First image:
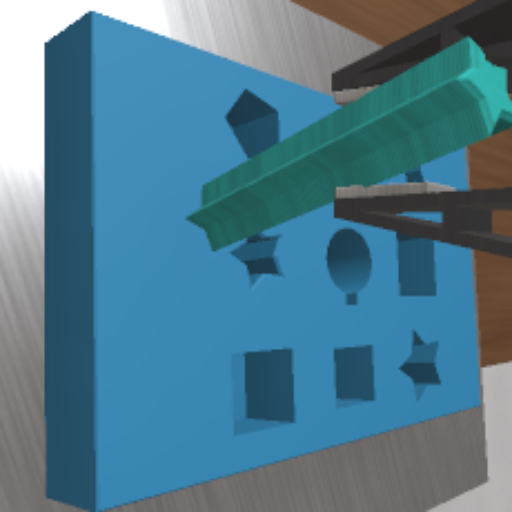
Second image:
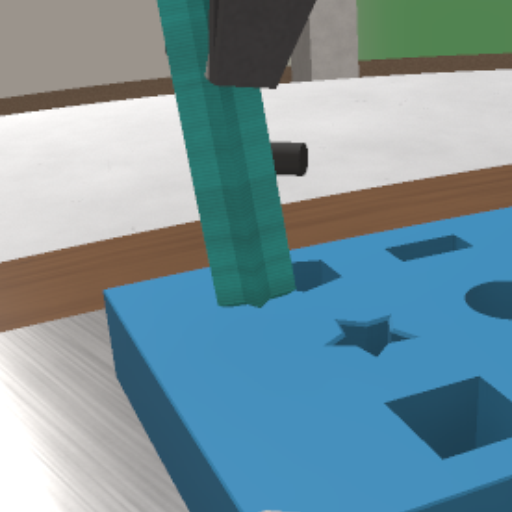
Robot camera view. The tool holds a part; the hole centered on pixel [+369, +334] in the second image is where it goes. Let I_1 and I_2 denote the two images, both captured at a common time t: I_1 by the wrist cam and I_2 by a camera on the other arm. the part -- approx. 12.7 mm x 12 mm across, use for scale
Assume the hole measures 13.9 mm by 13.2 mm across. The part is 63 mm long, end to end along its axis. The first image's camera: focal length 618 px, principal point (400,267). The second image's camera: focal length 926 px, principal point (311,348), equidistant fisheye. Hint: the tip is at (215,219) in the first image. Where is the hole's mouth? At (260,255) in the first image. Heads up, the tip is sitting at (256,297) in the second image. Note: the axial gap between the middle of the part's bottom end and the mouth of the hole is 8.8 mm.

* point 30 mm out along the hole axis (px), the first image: (363,239)
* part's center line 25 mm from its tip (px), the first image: (297,180)
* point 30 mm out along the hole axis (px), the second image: (365,161)
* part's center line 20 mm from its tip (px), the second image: (233,177)
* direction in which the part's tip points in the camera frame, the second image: [0.16, 0.91, 0.39]
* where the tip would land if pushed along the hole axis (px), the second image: (260,346)
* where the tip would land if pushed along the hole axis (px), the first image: (188,226)
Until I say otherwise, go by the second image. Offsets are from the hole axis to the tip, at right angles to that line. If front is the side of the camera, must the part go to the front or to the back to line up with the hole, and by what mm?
To the back, 2.4 mm.
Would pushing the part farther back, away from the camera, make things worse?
No
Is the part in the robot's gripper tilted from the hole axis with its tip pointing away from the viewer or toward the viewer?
toward
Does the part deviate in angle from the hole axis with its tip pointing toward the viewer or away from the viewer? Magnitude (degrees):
4 degrees toward
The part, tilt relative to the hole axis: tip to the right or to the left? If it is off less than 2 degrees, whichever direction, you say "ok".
right
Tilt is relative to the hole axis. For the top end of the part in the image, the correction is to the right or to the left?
right
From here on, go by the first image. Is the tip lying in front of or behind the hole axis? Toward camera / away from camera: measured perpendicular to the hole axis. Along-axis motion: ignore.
in front
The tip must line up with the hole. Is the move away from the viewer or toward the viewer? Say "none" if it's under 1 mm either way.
away
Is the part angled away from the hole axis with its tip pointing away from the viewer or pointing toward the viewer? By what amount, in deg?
3 degrees away
